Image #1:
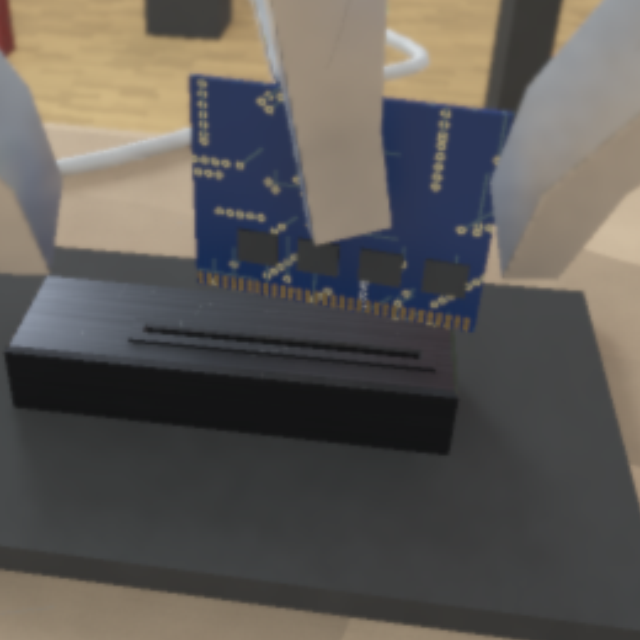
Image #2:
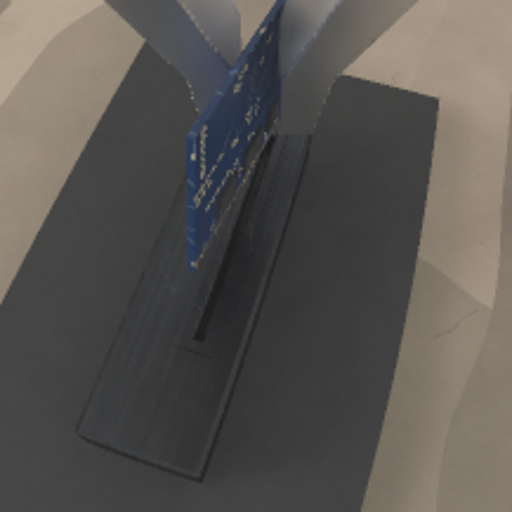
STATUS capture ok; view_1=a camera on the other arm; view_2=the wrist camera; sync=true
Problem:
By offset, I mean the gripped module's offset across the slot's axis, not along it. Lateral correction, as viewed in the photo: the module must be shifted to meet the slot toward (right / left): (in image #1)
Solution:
Left
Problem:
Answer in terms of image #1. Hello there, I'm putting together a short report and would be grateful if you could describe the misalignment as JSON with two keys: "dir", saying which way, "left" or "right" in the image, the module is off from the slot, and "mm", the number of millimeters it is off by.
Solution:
{"dir": "right", "mm": 11.5}
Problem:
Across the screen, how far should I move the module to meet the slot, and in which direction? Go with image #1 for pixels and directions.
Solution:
11.5 mm to the left
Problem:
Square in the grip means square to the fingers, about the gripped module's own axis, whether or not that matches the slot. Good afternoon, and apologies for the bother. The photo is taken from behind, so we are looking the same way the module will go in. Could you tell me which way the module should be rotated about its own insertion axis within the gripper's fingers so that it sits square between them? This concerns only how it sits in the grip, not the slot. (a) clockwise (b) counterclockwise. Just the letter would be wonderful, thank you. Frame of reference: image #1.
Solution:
b
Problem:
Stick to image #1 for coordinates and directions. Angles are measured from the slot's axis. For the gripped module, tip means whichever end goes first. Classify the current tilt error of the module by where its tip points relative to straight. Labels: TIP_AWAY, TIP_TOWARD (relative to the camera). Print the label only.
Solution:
TIP_AWAY
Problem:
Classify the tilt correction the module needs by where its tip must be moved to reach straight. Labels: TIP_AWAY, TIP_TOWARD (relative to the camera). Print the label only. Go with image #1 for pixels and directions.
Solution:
TIP_TOWARD
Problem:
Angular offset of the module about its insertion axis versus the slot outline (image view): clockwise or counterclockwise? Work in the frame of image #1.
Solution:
clockwise
